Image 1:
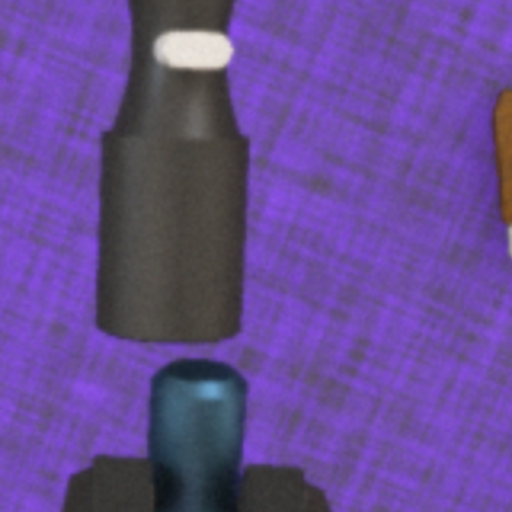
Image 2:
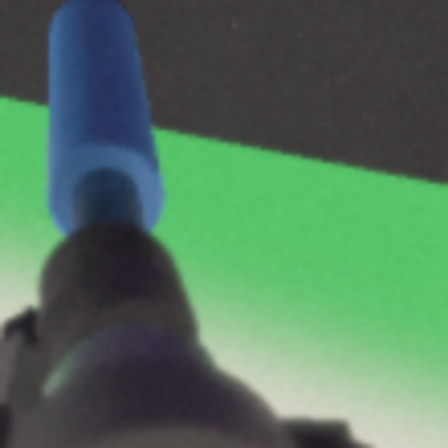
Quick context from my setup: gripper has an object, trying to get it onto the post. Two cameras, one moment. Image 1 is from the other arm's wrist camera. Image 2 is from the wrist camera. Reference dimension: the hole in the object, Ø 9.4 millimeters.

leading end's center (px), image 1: (168, 329)
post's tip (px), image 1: (200, 370)
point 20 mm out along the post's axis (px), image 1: (212, 154)
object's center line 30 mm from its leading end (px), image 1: (180, 15)
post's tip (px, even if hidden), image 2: (119, 362)
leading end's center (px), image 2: (109, 290)
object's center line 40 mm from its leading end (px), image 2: (134, 417)
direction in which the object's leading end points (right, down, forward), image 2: [-0.03, -0.05, 1.00]
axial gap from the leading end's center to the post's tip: 1.3 mm
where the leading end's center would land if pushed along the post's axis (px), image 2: (109, 286)
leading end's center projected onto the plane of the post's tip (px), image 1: (167, 342)

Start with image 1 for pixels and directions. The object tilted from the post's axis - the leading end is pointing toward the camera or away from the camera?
toward

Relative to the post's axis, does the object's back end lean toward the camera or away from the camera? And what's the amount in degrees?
away, 7°

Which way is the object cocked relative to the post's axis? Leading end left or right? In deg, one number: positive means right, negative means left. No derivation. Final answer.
1

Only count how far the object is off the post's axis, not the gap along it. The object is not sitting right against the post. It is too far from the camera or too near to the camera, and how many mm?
Too far from the camera, by 7.6 mm.

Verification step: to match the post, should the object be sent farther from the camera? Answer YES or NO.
NO

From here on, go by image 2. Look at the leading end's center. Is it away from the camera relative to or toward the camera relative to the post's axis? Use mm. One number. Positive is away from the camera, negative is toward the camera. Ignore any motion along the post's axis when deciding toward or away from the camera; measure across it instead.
-8.2

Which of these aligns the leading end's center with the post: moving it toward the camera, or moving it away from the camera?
away
